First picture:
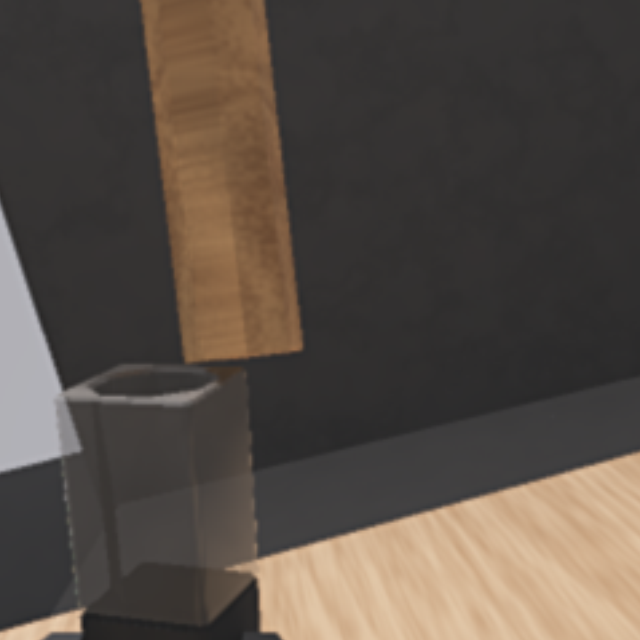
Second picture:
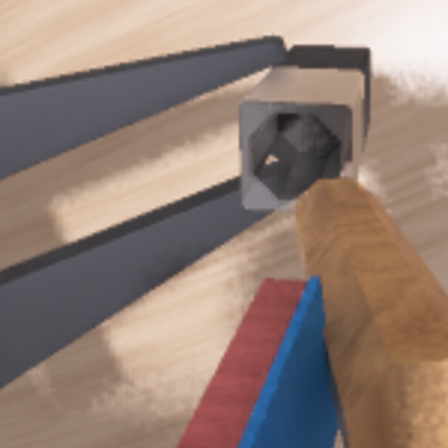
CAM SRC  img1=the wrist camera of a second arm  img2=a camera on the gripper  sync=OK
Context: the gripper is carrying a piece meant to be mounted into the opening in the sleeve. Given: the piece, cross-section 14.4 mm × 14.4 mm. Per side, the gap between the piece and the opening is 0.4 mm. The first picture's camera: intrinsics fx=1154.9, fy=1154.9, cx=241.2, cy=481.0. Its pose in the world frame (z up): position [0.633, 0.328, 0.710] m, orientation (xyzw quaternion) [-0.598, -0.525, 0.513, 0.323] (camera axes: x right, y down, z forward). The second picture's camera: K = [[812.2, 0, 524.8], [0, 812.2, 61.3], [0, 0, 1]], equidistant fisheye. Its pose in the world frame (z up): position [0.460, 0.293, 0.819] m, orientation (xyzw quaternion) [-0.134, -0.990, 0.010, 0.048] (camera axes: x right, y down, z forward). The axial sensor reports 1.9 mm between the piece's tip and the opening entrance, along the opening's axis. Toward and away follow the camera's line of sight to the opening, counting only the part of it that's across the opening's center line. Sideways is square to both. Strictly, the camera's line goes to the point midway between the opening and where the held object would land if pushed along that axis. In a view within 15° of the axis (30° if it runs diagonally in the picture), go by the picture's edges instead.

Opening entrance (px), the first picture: [152, 381]
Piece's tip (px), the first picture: [244, 356]
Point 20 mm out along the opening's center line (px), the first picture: [139, 223]
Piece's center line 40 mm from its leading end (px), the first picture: [207, 43]
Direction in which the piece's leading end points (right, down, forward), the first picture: [0.12, 0.99, 0.09]
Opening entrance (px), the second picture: [295, 159]
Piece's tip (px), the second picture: [338, 220]
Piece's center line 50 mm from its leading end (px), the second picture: [385, 328]
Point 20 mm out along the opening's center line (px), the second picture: [276, 200]
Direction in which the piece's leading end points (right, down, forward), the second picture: [-0.32, -0.05, 0.95]
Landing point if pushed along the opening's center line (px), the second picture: [339, 216]
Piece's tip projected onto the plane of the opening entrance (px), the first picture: [244, 370]
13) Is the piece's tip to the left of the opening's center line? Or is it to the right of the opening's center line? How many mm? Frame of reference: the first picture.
Right, 12 mm
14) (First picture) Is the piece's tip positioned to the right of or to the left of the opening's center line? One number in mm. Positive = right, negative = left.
12
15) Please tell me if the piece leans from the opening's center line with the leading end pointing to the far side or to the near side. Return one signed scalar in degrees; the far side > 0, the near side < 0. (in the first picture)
-13
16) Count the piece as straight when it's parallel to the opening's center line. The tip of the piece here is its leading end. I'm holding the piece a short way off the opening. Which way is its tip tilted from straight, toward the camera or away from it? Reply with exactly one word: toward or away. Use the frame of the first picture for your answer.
toward
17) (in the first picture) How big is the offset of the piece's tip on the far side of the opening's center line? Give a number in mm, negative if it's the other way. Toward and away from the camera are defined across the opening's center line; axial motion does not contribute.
3
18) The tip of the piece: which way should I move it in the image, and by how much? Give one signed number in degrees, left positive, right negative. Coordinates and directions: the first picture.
3°
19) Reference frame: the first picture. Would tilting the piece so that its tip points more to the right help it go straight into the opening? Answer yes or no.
no
